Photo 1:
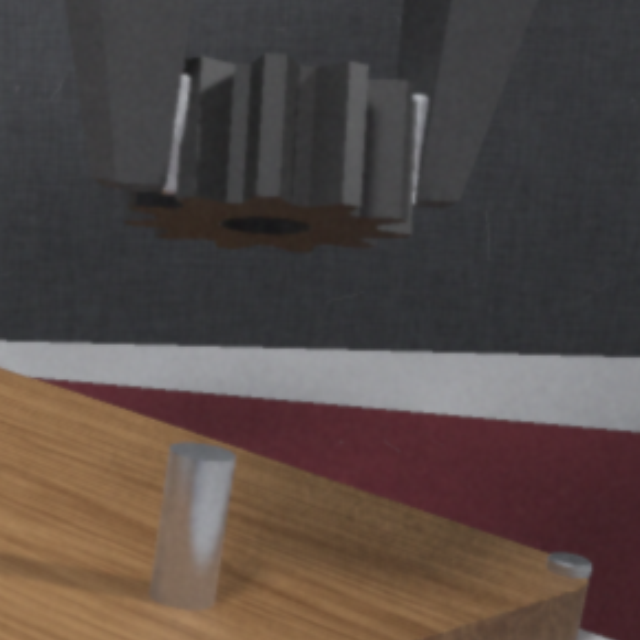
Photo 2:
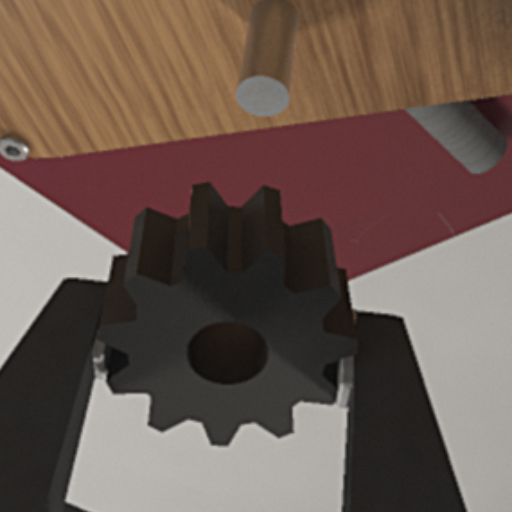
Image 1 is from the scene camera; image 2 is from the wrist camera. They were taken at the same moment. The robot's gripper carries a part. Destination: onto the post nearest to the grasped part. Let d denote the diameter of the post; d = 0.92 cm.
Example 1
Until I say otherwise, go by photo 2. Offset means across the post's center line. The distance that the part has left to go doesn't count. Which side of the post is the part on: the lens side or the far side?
the far side

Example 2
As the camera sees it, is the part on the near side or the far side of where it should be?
the far side

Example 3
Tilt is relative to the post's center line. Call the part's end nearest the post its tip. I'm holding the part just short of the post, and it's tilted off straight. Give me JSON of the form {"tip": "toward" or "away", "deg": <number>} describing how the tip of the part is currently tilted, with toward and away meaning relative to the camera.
{"tip": "away", "deg": 19}

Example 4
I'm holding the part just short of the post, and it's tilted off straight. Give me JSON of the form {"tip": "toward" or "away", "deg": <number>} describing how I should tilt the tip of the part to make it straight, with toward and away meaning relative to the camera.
{"tip": "toward", "deg": 19}

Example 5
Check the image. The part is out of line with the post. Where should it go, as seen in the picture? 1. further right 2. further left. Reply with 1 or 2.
1

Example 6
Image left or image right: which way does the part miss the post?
Image left

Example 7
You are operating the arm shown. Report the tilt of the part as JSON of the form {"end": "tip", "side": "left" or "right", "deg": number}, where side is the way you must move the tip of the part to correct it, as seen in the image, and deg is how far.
{"end": "tip", "side": "right", "deg": 5}

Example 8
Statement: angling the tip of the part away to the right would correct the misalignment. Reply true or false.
true

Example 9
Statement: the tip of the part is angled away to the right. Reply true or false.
false
